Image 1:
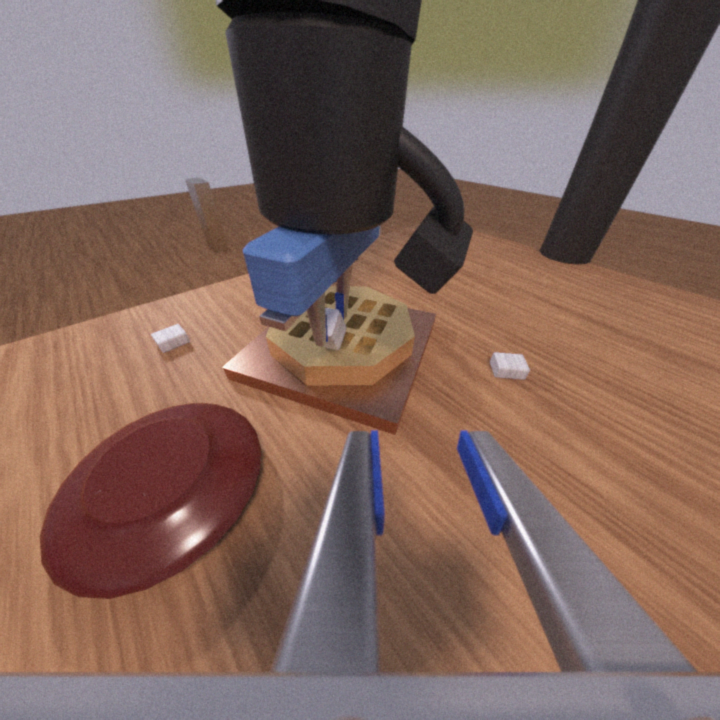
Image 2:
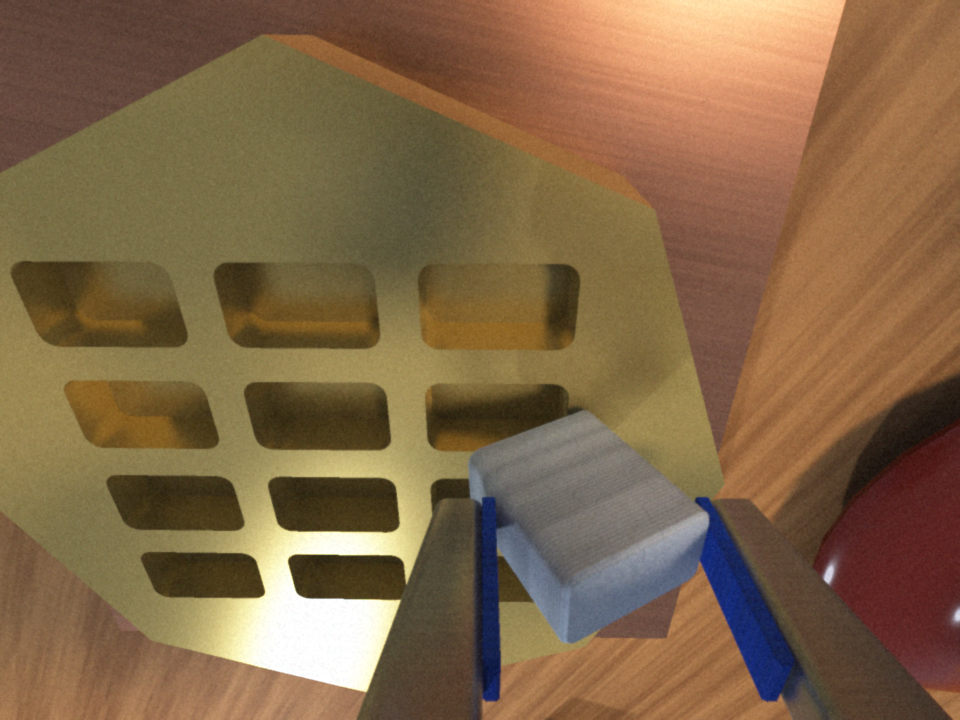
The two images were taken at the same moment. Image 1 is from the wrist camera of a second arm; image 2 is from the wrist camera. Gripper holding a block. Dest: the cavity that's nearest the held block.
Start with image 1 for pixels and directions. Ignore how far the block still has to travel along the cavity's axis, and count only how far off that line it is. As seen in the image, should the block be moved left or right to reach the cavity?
Right
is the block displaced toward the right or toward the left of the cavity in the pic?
toward the left
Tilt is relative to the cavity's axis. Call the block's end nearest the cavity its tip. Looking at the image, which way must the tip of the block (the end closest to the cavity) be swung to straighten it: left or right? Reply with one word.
left
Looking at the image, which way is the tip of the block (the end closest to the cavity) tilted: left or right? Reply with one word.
right
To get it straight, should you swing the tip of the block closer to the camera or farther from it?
closer
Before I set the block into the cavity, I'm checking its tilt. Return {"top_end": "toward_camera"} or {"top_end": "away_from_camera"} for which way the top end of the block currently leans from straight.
{"top_end": "toward_camera"}
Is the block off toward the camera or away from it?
toward
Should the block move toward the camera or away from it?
away
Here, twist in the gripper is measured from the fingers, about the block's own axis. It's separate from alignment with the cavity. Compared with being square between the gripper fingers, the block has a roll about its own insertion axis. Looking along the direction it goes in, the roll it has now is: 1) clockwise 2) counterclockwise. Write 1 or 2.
2
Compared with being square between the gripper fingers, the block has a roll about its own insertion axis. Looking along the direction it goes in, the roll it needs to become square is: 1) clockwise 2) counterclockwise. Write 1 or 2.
1
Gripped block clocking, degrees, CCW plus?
+3°
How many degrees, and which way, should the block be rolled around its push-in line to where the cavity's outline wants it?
3° clockwise.
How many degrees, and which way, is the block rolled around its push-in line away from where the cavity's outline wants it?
3° counterclockwise.
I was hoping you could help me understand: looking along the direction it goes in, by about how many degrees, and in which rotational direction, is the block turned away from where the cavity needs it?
3° counterclockwise
